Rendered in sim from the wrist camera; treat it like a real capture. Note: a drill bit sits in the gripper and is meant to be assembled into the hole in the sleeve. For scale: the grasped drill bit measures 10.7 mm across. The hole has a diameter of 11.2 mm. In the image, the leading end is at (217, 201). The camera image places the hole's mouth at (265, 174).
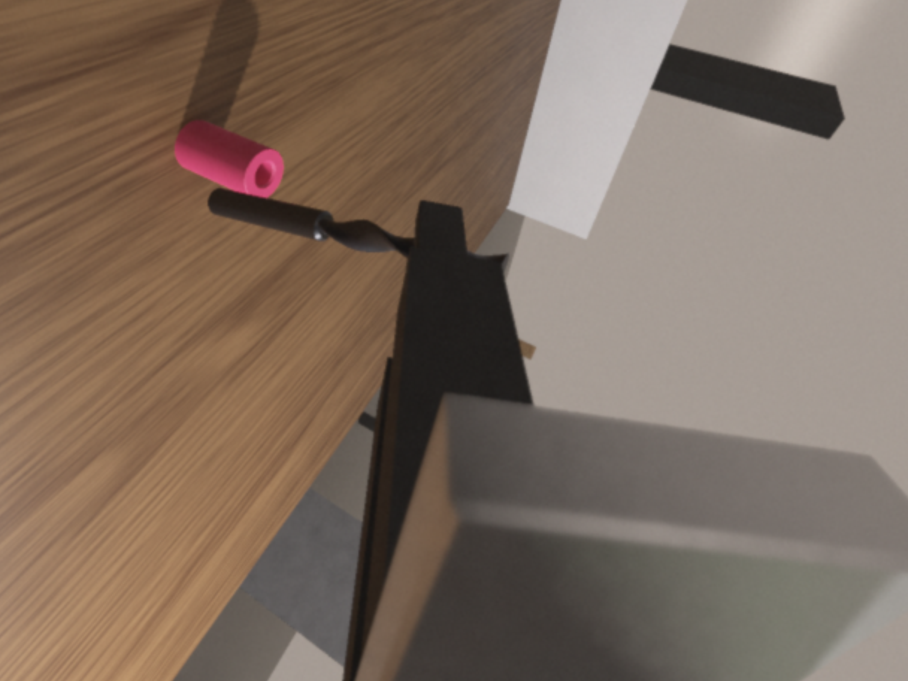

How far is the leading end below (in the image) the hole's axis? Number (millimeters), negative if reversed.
18.0

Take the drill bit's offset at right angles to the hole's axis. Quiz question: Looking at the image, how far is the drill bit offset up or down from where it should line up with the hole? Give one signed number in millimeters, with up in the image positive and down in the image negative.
-18.0 mm

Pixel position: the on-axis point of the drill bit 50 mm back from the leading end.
(323, 226)

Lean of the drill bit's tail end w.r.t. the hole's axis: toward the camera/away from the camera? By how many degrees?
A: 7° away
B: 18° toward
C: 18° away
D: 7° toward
D

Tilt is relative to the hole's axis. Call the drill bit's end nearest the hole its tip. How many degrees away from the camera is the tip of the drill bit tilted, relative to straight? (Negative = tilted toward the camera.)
7°

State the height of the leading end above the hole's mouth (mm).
8.7 mm

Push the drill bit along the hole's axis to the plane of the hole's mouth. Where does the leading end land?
(200, 193)

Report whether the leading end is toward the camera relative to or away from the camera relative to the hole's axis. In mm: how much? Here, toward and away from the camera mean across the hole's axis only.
toward, 30.0 mm

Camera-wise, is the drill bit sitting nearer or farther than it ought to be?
nearer
